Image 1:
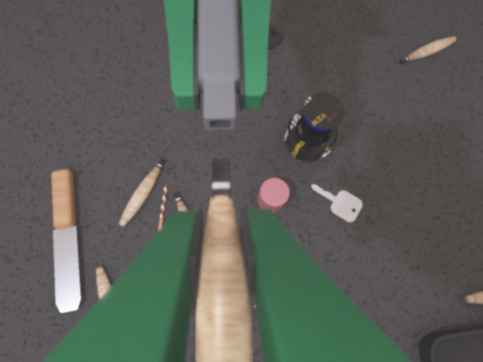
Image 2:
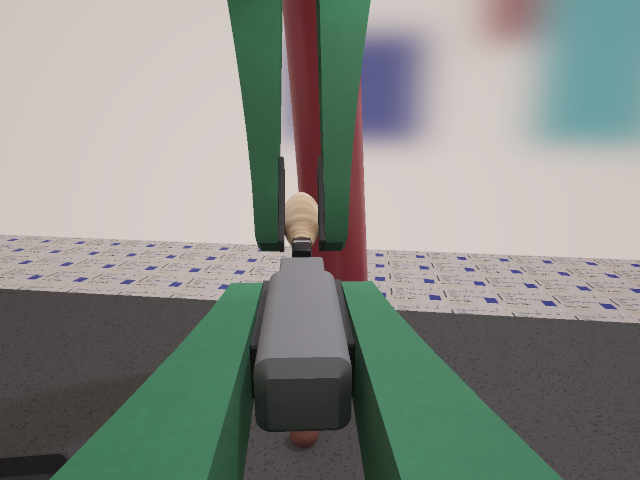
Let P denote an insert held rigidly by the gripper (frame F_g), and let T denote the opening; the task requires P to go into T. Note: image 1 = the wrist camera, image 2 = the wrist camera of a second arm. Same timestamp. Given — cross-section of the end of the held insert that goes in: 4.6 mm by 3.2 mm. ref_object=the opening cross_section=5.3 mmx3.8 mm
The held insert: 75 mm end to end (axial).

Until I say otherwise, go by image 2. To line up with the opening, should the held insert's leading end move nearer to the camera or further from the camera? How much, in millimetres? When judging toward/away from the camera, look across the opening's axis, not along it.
0.0 mm
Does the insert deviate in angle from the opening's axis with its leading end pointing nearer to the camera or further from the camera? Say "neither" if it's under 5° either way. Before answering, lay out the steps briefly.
Leading end at (301, 256)
50 mm back along its center line: (301, 210)
If it were straight, that would be at (301, 210)
The difference has a component of 0.0 px nearer to the camera
At about 2.91 px/mm, that's 0.0 / 2.91 = 0.0 mm
Its back end leans asin(0.0 / 50) = 0° that way
Answer: neither
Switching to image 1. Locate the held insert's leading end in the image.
(220, 161)
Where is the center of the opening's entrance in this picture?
(220, 124)
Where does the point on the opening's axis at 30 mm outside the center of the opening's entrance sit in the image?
(222, 231)
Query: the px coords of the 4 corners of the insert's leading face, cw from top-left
(211, 158), (229, 158), (229, 163), (212, 163)
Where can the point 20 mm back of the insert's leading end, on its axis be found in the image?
(222, 235)
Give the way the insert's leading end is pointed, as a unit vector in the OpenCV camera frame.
[-0.04, -0.94, 0.34]
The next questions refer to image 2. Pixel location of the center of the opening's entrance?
(302, 273)
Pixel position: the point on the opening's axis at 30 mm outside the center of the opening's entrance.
(301, 235)
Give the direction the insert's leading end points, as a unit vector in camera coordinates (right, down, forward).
[0.04, 0.28, -0.96]
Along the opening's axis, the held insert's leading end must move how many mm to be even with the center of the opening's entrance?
11.1 mm
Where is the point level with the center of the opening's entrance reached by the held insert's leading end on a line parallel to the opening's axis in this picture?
(302, 273)
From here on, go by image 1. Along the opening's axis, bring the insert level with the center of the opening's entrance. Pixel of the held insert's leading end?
(220, 124)
